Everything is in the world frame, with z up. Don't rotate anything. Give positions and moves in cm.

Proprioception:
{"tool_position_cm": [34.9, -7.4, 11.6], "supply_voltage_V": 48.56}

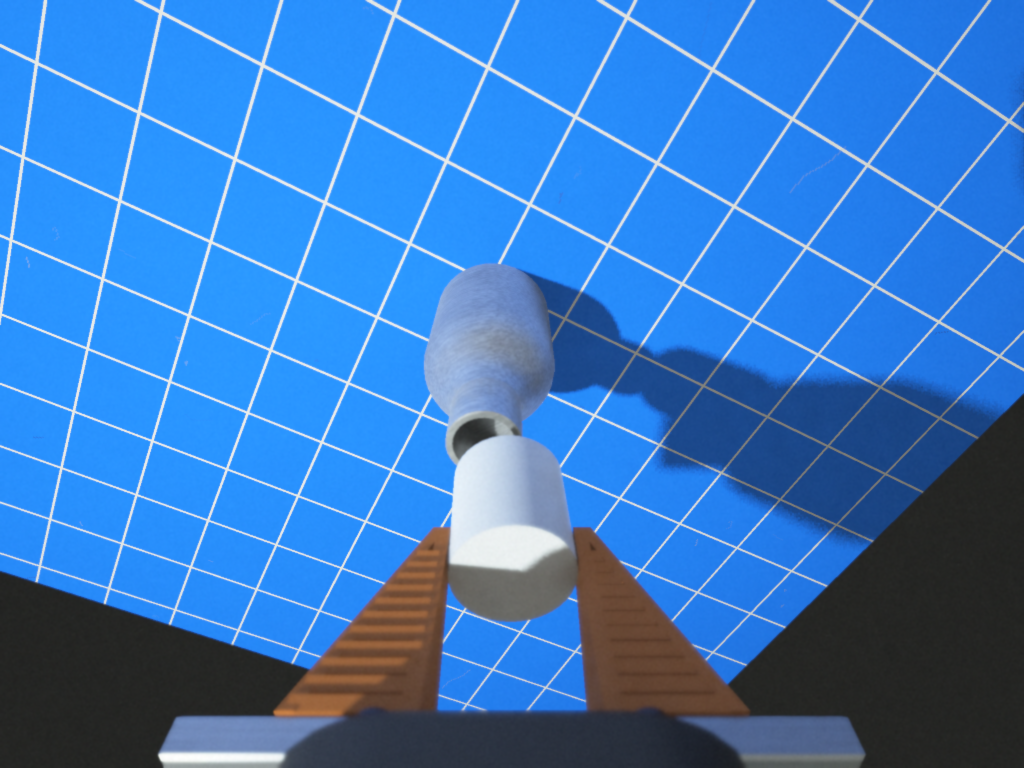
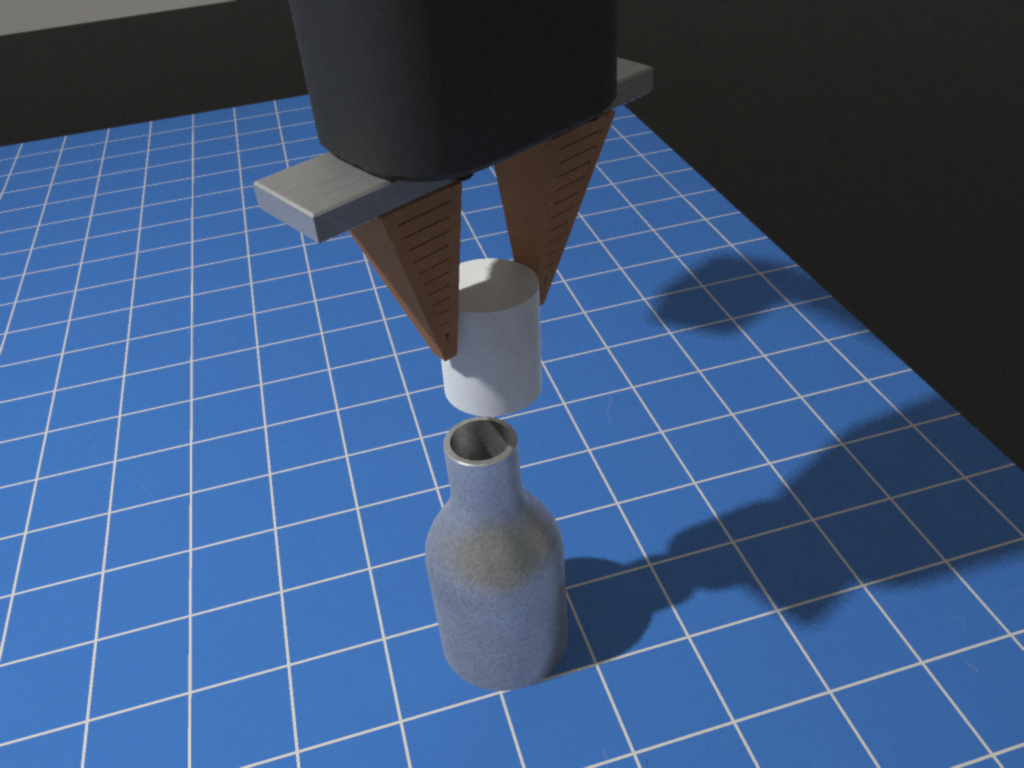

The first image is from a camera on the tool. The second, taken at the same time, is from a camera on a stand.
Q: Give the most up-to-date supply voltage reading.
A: 48.56 V
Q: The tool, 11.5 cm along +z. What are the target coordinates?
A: [34.9, -7.4, 23.1]
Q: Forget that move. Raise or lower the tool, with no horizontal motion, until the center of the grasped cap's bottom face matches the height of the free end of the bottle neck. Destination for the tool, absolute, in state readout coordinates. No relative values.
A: [34.9, -7.4, 10.2]
